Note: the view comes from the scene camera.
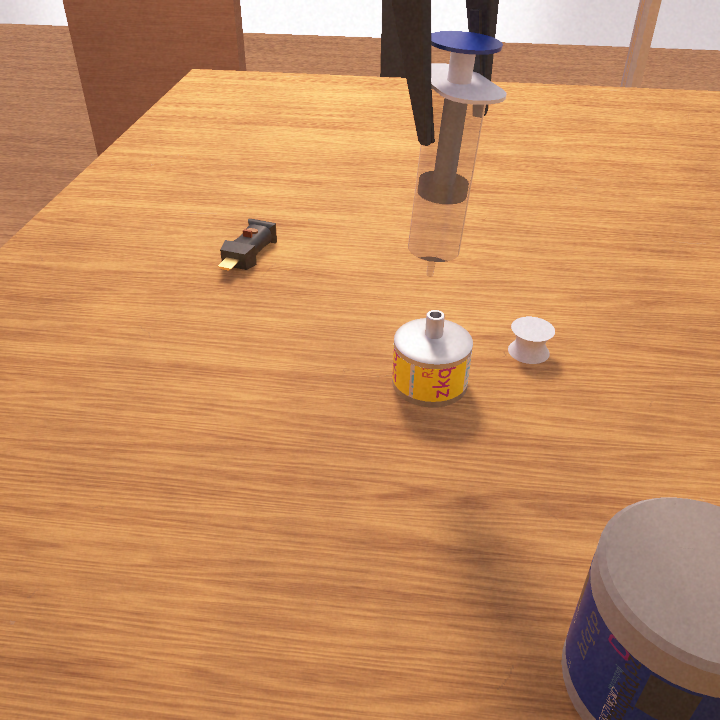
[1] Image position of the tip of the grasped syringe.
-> [429, 275]
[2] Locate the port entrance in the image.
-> [435, 314]
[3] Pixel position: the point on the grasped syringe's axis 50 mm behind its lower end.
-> [445, 173]
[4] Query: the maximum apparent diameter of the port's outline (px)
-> 12 px
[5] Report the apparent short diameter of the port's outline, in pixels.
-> 7 px
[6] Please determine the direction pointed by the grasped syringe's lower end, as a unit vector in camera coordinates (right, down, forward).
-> [-0.07, 0.79, 0.61]
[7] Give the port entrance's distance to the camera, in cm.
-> 35.6 cm
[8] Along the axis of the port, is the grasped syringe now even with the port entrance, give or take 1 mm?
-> No
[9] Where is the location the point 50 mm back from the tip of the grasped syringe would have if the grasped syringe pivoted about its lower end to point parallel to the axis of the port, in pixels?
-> [437, 173]
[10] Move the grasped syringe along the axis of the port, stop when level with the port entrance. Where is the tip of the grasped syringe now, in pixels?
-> [425, 323]
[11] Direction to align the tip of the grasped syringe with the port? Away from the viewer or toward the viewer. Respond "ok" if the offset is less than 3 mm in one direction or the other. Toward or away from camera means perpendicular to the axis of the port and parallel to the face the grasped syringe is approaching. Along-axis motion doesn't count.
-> Away
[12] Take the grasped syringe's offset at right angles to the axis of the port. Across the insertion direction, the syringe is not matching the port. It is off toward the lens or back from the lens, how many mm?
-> Toward the lens, 8 mm.
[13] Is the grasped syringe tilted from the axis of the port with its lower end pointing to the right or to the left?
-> Left
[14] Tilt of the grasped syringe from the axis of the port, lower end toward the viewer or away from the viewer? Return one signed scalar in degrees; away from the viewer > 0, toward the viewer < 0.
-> -1
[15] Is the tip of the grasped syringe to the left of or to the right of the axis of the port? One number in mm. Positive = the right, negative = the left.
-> -4
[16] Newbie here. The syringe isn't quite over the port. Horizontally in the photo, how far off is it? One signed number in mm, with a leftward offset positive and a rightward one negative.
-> +4 mm
